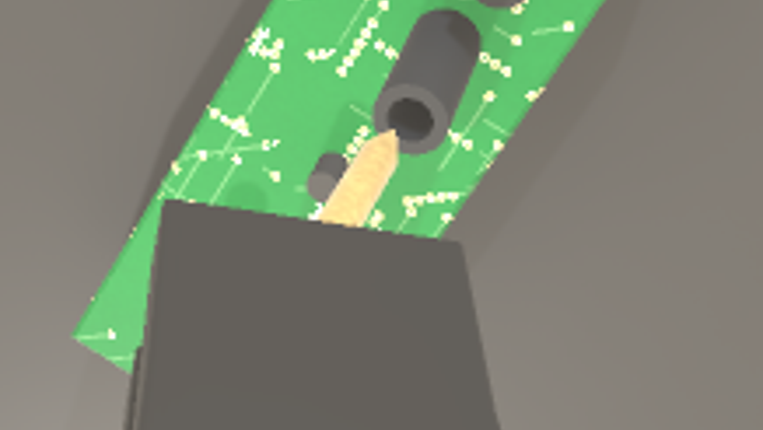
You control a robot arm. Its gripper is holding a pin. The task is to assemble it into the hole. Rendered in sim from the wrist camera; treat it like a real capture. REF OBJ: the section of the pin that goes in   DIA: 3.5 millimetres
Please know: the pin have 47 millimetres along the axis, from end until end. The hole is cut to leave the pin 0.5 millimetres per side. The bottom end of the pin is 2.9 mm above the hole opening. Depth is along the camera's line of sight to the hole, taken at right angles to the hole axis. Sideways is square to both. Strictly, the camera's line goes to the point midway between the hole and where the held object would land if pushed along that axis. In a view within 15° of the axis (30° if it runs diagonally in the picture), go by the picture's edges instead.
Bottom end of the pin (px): (393, 132)
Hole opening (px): (410, 120)
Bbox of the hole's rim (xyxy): [386, 98, 433, 141]
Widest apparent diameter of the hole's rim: 48 px
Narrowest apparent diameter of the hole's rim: 41 px
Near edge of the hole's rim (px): (418, 101)
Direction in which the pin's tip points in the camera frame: [0.29, -0.25, 0.92]
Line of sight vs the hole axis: 30 degrees
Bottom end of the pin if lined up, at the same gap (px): (403, 134)
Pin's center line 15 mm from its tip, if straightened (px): (353, 216)
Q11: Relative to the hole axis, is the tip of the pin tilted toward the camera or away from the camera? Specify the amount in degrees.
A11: Away, 3 degrees
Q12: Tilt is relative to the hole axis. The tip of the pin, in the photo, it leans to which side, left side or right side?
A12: right
